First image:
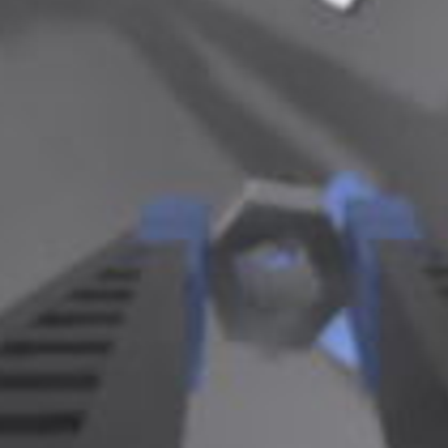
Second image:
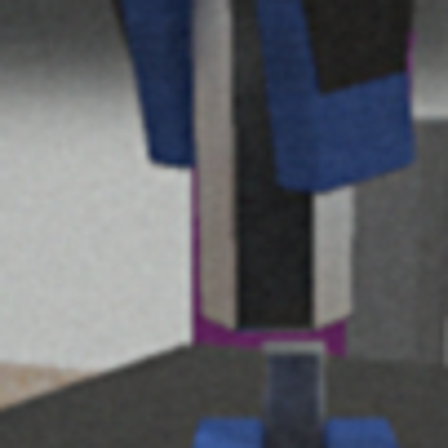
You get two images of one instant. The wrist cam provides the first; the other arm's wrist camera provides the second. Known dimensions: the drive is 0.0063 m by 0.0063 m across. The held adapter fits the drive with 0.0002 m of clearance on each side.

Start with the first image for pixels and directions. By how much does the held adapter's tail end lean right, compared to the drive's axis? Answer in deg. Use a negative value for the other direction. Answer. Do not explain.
2

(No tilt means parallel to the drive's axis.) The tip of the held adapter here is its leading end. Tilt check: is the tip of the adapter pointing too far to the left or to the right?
left

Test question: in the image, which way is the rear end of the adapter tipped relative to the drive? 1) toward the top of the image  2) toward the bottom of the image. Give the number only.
2

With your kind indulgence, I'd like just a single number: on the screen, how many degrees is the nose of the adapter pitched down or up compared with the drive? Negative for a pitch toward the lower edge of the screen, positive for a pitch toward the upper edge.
+2°

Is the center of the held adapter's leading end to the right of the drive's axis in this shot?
no

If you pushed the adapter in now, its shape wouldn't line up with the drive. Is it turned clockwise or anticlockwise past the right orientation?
It's turned clockwise past it.
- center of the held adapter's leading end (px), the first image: (274, 237)
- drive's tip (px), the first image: (285, 224)
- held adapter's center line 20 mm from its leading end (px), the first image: (276, 256)
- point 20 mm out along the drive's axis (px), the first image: (281, 233)
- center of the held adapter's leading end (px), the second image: (275, 317)
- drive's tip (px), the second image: (293, 346)
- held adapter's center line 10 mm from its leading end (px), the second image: (275, 220)
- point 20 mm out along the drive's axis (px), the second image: (295, 149)
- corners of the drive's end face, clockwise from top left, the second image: (263, 340), (322, 341), (325, 352), (263, 352)
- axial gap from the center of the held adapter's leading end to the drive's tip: 3.1 mm
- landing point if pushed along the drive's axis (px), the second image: (275, 346)
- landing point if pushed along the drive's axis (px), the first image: (275, 235)

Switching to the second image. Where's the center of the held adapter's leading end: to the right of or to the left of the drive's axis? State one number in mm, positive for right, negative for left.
-1.9

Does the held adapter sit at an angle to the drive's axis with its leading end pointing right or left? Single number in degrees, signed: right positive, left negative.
1
